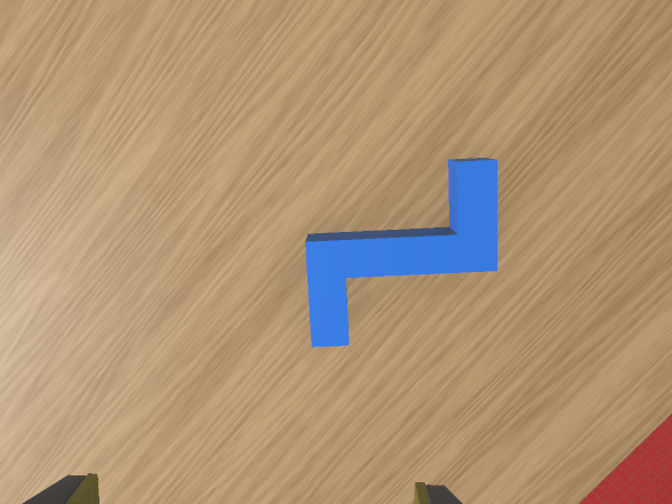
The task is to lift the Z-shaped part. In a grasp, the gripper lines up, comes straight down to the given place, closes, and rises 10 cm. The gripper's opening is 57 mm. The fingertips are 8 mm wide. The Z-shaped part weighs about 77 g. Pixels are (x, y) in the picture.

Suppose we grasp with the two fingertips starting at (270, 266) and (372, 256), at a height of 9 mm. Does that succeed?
No
